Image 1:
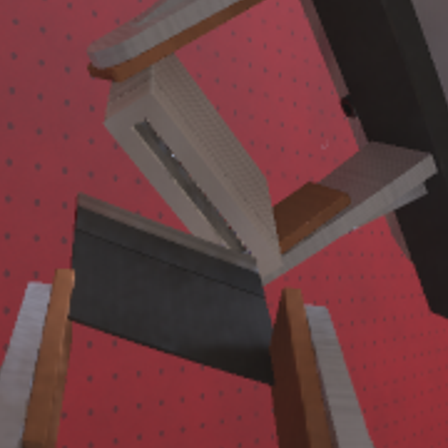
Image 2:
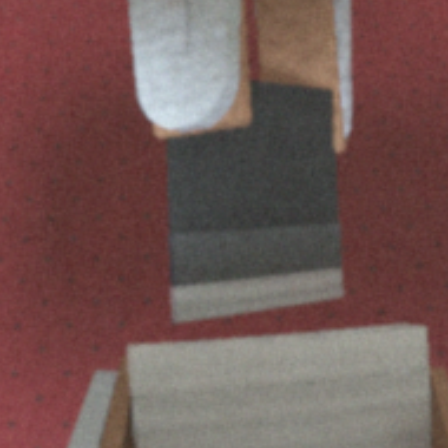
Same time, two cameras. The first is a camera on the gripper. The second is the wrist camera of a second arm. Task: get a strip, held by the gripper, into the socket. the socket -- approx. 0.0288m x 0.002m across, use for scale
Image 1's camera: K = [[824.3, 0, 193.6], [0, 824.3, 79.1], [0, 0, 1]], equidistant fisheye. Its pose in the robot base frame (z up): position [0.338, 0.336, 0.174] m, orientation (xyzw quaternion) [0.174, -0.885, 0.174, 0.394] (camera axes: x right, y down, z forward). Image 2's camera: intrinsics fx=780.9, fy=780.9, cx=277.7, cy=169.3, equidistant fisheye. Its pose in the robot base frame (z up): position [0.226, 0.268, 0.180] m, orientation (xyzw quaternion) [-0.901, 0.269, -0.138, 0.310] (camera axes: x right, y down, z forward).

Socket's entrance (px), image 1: (197, 198)
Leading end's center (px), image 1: (168, 228)
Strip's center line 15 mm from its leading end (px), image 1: (174, 289)
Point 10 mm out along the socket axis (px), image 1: (199, 237)
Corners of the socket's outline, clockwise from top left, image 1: (133, 127), (145, 120), (256, 261), (244, 267)
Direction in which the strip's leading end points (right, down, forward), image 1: [-0.08, -0.35, 0.93]
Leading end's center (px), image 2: (265, 308)
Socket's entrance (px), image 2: (277, 338)
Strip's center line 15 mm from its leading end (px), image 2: (260, 188)
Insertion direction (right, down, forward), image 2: [0.06, 0.99, -0.13]
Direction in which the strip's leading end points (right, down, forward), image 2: [0.04, 1.00, -0.05]
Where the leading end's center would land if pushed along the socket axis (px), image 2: (267, 335)
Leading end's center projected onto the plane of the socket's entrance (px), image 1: (168, 216)

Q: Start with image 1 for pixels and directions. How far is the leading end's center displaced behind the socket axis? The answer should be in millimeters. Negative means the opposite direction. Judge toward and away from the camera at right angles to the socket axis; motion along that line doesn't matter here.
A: 3.0

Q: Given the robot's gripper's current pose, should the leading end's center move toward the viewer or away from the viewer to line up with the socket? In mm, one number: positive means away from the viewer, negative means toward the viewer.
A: -3.0

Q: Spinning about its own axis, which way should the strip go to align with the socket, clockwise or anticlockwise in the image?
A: It should go clockwise.

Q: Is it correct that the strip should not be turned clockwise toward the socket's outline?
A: No

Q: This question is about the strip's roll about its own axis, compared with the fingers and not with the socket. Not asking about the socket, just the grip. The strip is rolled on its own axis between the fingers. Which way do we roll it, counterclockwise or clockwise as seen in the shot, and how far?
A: Counterclockwise, 19°

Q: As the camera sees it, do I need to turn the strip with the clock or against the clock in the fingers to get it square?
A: against

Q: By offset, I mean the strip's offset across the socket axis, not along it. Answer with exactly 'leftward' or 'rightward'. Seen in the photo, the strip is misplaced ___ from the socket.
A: leftward

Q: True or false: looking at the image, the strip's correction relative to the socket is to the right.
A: True

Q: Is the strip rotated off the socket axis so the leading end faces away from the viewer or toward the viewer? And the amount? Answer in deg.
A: Away, 3 degrees

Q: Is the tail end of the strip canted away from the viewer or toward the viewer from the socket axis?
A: Toward

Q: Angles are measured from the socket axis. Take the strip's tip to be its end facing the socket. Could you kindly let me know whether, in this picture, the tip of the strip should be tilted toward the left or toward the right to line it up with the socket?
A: The tip should be tilted toward the right.

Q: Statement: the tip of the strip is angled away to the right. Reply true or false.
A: false

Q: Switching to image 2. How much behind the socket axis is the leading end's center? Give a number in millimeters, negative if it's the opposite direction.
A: 5.0

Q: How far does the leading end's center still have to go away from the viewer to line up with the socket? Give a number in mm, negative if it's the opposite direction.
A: -5.0
